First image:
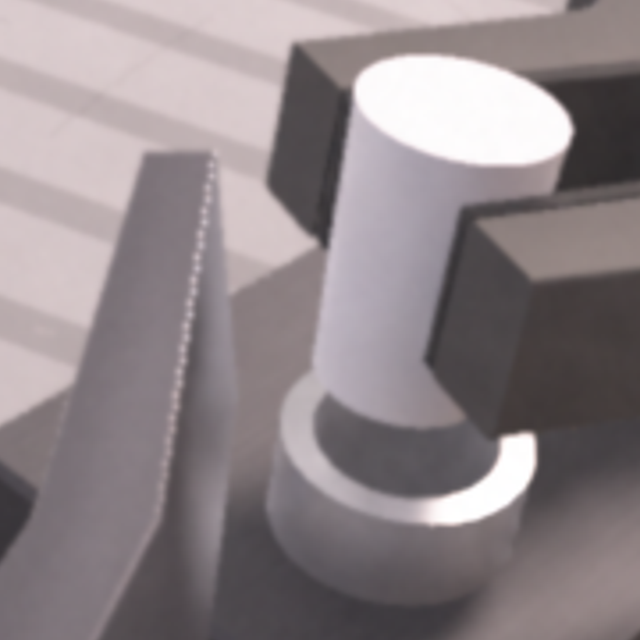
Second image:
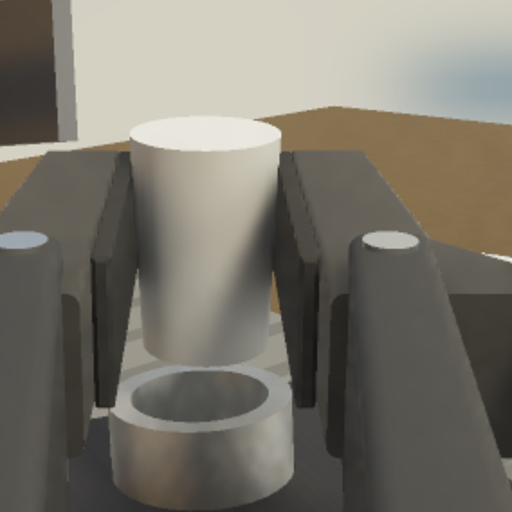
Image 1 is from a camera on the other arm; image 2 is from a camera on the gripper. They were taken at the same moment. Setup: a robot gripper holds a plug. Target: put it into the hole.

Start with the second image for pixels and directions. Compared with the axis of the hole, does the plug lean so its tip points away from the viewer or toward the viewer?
Away

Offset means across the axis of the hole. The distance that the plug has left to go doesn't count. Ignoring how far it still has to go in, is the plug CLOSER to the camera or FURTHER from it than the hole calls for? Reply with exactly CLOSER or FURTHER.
FURTHER

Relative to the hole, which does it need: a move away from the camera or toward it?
toward

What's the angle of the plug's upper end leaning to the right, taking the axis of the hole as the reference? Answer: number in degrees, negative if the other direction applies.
+3

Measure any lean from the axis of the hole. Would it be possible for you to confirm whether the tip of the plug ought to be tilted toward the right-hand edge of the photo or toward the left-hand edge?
It ought to be tilted toward the right-hand edge.
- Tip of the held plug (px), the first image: (400, 373)
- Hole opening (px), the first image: (407, 433)
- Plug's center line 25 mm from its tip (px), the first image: (462, 113)
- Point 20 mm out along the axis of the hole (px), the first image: (446, 245)
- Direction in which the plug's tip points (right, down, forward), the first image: [-0.20, 0.85, 0.48]
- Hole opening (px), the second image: (199, 394)
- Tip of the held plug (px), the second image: (205, 341)
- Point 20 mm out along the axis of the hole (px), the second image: (191, 231)
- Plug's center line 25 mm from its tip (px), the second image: (205, 136)
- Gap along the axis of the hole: 6.3 mm
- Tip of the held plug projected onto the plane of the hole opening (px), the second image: (207, 390)
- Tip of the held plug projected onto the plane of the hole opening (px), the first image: (389, 429)
